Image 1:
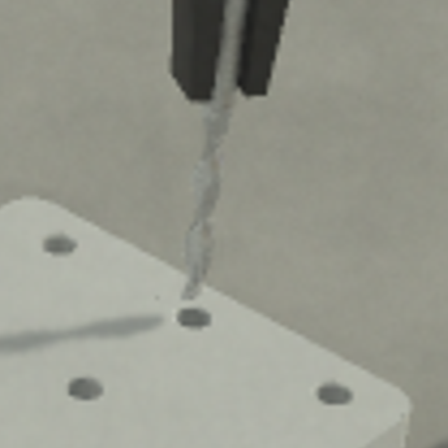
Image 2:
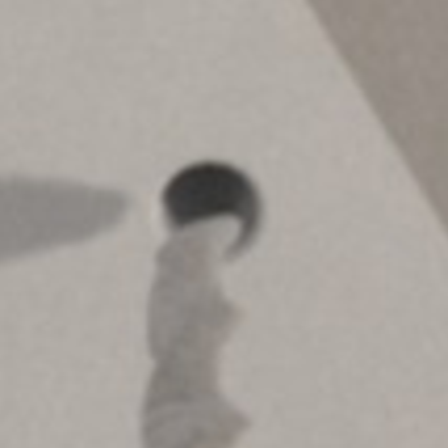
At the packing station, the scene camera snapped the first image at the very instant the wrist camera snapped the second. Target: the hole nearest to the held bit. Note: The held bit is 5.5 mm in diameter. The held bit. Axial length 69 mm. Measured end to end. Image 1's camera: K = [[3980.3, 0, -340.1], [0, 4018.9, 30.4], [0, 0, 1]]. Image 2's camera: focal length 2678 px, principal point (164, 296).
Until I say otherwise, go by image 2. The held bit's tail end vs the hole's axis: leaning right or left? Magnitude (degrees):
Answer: 0 degrees

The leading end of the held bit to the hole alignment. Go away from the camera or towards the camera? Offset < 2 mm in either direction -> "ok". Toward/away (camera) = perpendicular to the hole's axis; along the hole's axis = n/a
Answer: ok

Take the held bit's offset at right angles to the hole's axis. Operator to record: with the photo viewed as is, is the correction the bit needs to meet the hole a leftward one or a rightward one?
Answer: Rightward

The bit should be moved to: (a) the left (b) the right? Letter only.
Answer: b

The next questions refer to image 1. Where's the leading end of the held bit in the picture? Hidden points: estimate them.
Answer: (192, 293)

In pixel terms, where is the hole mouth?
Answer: (192, 316)

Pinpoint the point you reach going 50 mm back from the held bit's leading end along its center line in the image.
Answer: (225, 40)

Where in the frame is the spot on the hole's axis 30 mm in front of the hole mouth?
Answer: (211, 168)

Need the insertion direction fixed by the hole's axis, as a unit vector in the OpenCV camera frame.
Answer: [-0.04, 0.85, 0.52]

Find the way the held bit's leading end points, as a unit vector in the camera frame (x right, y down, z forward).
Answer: [-0.04, 0.85, 0.52]

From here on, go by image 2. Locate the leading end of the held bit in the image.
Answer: (197, 243)

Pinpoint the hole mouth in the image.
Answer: (208, 211)

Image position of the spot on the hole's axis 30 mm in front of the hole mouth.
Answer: (209, 423)

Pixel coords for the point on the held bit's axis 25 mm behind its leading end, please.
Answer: (196, 424)

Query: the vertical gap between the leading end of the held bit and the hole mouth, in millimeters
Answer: 5 mm

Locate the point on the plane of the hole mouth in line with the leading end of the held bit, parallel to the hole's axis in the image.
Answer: (198, 214)

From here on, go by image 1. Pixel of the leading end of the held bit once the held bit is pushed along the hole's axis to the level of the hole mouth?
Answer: (189, 317)
